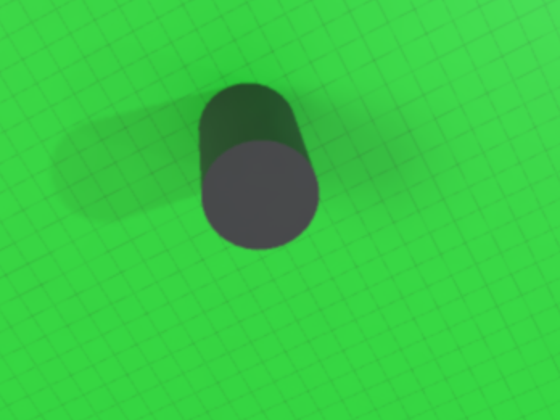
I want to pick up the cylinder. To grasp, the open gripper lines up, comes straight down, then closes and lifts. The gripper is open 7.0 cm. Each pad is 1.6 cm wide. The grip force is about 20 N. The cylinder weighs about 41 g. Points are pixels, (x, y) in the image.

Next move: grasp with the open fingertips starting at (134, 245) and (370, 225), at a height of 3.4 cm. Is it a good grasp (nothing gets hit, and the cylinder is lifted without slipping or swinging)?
No
